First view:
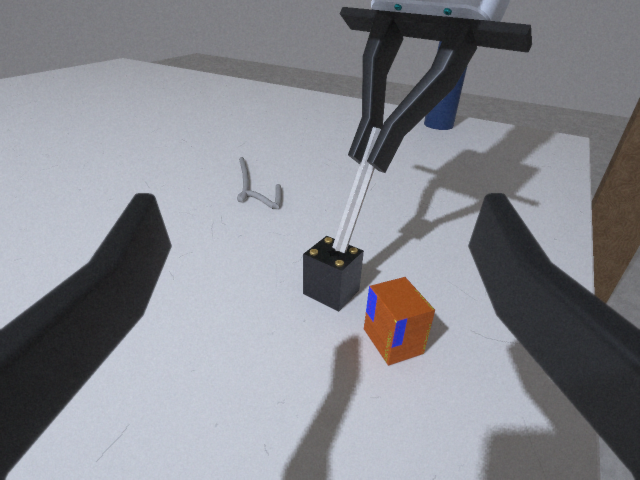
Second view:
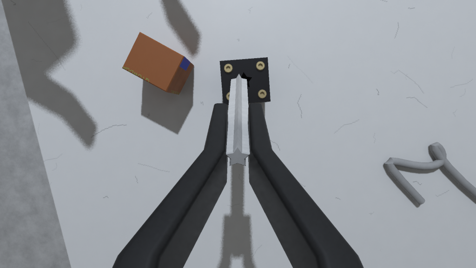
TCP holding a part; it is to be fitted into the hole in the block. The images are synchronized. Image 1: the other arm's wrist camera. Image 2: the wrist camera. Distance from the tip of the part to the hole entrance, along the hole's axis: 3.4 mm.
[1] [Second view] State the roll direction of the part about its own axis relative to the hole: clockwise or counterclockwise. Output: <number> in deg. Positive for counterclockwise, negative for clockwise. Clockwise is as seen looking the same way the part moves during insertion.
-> -4

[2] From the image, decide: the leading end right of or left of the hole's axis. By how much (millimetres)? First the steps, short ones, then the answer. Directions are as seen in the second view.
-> Leading end at (238, 81), hole at (244, 80)
Gap along the axis ≈ 3.4 mm
Pushed straight in, it lands at (238, 82)
Its miss has a component of 5.3 px left
Scale that way ≈ 1.46 px/mm
Offset = 5.3 / 1.46 = 3.6 mm
=> left, 3.6 mm

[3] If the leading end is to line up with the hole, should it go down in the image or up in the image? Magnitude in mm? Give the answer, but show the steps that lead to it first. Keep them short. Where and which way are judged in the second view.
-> Leading end at (238, 81), hole at (244, 80)
Gap along the axis ≈ 3.4 mm
Pushed straight in, it lands at (238, 82)
Its miss has a component of 1.3 px down in the image
Scale that way ≈ 1.48 px/mm
Offset = 1.3 / 1.48 = 0.9 mm
=> up, 0.9 mm

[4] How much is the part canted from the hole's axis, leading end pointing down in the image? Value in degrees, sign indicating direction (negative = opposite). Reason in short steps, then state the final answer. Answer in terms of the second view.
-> Leading end at (238, 81)
50 mm back along its center line: (238, 114)
If it were straight, that would be at (239, 71)
The difference has a component of 42.7 px down in the image
At about 2.04 px/mm, that's 42.7 / 2.04 = 20.9 mm
Its upper end leans asin(20.9 / 50) = 25° that way, so its leading end points up in the image
=> -25
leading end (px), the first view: (339, 250)
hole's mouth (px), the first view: (334, 252)
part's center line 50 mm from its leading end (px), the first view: (362, 182)
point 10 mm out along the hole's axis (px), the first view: (334, 241)
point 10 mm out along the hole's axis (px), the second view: (244, 79)
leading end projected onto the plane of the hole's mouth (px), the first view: (339, 254)

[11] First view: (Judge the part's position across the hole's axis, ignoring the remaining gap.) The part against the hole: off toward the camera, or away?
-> toward the camera

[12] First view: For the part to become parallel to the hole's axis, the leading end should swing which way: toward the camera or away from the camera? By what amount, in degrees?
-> away, 20°

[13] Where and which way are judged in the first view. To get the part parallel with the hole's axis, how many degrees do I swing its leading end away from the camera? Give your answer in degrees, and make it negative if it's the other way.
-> 20
